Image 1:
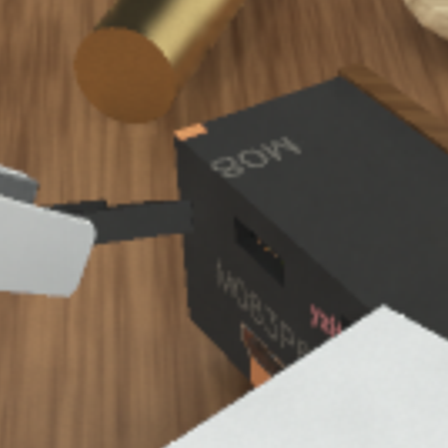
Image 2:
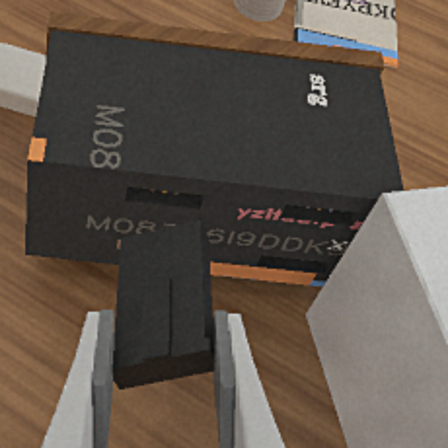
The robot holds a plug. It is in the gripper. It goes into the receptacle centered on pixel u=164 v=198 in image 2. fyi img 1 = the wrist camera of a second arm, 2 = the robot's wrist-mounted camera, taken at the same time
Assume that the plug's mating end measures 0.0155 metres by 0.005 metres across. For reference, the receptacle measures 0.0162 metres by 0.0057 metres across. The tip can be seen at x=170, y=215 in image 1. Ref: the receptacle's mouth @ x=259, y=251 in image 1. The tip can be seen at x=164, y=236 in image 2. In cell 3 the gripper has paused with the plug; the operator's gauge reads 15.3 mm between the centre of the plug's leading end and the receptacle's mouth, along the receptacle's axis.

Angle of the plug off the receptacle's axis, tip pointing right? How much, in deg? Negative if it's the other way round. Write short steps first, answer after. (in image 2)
Tip at x=164, y=236
20 mm back along its center line: x=163, y=333
If it were straight, that would be at x=160, y=347
The difference has a component of 2.7 px right
At about 6.04 px/mm, that's 2.7 / 6.04 = 0.4 mm
Its back end leans asin(0.4 / 20) = 1° that way, so its tip points left
Answer: -1
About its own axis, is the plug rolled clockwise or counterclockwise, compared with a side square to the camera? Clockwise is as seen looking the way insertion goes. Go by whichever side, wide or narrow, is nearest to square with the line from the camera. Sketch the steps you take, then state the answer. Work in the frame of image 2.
Across its tip, its midline runs from x=125, y=245 to x=204, y=227
Square to the camera, that would run from x=123, y=235 to x=206, y=237
So it's rolled about 20° counterclockwise
Answer: Counterclockwise
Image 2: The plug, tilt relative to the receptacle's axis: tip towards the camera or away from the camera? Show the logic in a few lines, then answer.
If it were straight, the plug would be seen about 62° from end-on
It's seen about 49° from end-on
Its back end leans 62 - 49 = 13° towards the camera, so its tip points away from the camera
Answer: Away
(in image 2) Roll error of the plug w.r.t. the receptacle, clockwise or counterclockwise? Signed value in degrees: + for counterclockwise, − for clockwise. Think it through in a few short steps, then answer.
Across its tip, its midline runs from x=125, y=245 to x=204, y=227
Matched to the receptacle, that would run from x=123, y=232 to x=206, y=241
So it's rolled about 28° counterclockwise
Answer: 28
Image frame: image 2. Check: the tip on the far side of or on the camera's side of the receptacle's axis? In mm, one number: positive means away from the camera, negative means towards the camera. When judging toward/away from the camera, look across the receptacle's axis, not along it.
-12.5
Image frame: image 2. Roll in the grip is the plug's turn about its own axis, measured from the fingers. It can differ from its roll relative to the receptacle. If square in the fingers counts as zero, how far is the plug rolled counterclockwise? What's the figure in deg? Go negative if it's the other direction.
20
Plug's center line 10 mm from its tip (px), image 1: x=114, y=223
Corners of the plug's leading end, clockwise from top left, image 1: x=146, y=201, x=192, y=199, x=195, y=231, x=149, y=231
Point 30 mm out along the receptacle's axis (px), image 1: x=98, y=312
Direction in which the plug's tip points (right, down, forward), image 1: [0.86, -0.12, 0.50]
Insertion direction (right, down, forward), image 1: [0.87, -0.32, 0.38]
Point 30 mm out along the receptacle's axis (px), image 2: x=158, y=344
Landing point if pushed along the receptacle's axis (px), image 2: x=167, y=165
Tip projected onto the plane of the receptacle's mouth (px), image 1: x=252, y=186
